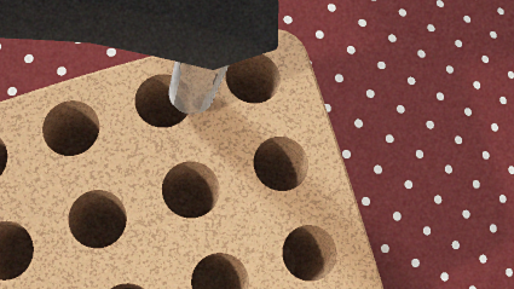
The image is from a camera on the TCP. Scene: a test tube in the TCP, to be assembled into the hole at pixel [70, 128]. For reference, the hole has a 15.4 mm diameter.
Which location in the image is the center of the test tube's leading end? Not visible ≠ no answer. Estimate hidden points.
[191, 93]

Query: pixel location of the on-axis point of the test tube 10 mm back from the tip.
[195, 81]

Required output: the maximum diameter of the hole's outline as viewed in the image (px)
58 px

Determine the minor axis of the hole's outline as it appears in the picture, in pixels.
54 px

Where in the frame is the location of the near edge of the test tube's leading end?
[191, 113]

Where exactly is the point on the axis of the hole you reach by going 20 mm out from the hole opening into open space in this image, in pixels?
[63, 105]

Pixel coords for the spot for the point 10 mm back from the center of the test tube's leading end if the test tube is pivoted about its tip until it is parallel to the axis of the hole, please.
[195, 81]

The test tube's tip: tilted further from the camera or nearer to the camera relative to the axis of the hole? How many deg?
0 degrees

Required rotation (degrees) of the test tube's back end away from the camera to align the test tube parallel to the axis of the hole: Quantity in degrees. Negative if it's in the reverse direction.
0

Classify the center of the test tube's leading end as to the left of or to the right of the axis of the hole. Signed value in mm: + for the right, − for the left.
31.7

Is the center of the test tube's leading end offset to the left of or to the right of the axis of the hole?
right

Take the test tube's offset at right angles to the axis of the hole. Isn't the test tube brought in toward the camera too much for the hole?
No

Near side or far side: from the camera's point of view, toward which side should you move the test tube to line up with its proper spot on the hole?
Near side
